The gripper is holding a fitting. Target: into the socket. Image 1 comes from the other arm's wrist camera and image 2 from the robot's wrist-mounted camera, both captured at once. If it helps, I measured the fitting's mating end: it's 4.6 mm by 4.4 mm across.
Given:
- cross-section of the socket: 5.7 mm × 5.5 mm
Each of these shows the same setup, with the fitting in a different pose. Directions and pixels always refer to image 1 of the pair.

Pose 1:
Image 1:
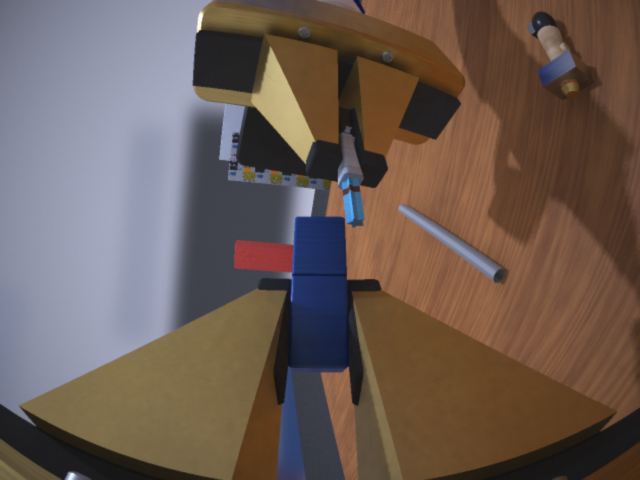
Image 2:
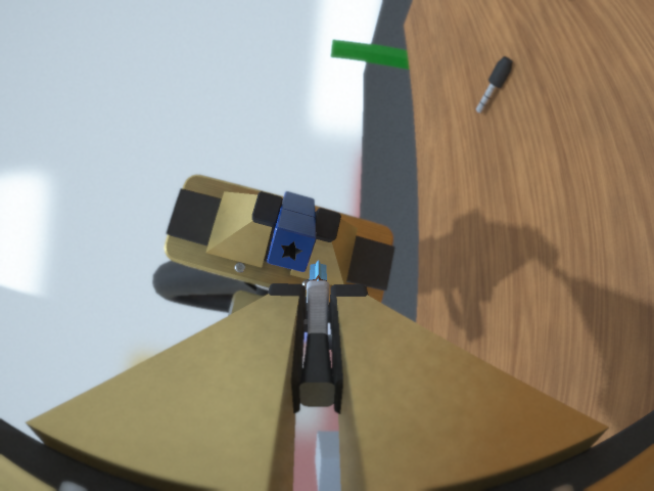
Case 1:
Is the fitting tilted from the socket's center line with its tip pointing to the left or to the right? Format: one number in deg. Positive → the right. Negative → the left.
3

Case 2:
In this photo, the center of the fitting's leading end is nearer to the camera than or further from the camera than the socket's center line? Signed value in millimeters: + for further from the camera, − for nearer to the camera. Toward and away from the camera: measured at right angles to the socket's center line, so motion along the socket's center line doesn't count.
-1.9
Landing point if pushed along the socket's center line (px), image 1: x=356, y=224
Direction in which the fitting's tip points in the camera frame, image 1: [0.04, 0.84, -0.53]

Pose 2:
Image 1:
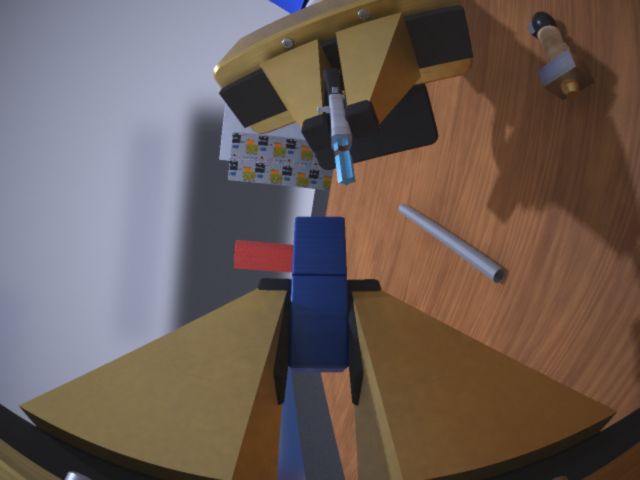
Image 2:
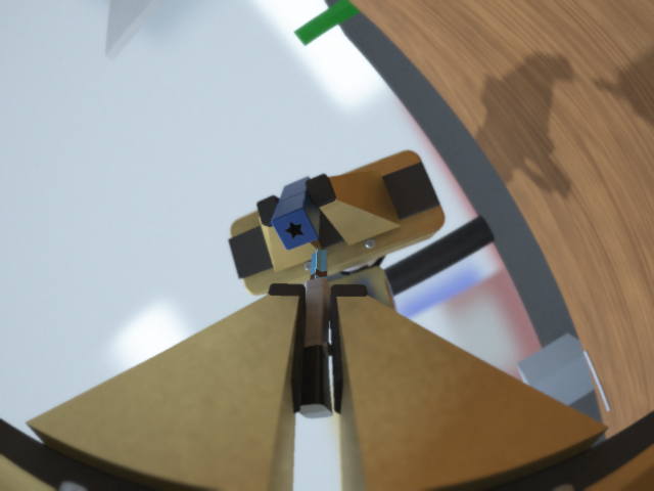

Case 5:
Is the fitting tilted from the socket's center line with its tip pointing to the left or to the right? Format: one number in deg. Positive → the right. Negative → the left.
4

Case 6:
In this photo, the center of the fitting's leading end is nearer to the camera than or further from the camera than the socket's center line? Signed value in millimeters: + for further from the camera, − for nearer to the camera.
-4.2
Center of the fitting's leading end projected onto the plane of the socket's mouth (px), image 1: x=349, y=219
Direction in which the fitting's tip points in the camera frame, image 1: [0.06, 0.92, -0.38]

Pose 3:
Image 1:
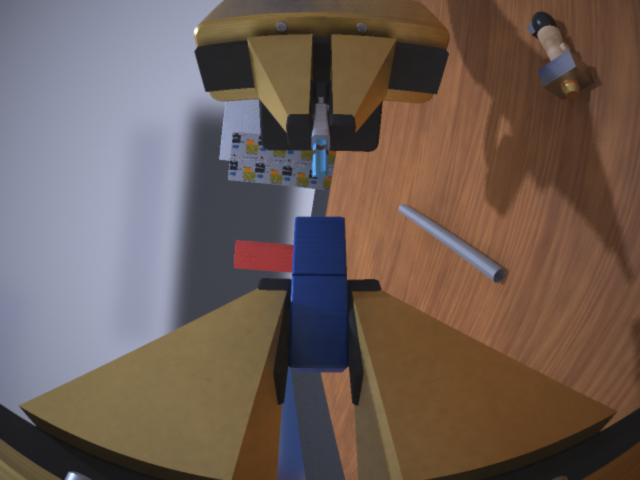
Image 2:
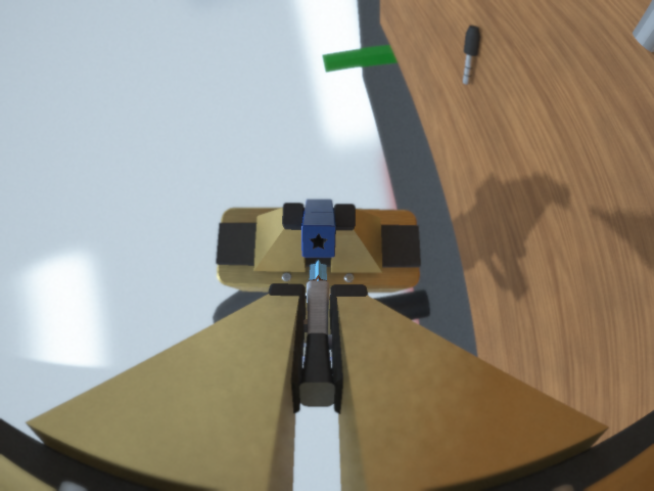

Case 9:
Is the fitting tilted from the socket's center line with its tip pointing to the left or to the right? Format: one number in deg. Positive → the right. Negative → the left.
0

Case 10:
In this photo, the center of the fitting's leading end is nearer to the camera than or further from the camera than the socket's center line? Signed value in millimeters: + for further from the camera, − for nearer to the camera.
0.0
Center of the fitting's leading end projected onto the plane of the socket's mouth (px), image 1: x=319, y=229
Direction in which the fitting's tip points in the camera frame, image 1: [-0.01, 0.87, -0.49]

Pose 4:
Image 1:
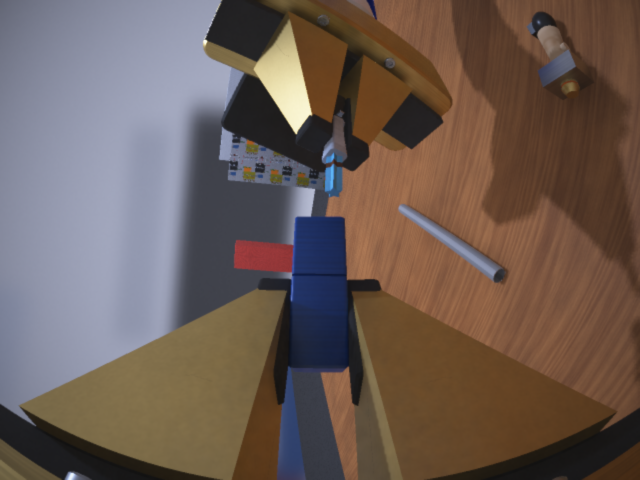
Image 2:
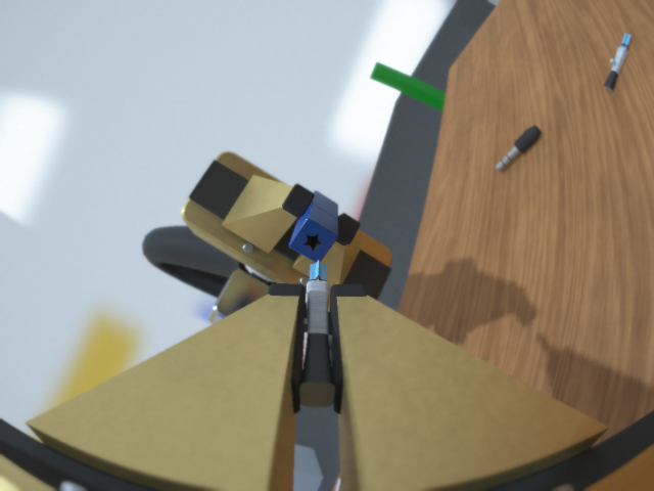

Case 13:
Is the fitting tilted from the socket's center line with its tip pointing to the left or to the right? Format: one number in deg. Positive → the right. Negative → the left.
-2

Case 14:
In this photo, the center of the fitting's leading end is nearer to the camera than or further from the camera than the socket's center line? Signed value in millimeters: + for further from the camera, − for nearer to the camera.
-1.3
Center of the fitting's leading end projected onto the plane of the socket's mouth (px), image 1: x=334, y=226
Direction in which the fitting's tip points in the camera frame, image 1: [-0.05, 0.85, -0.53]
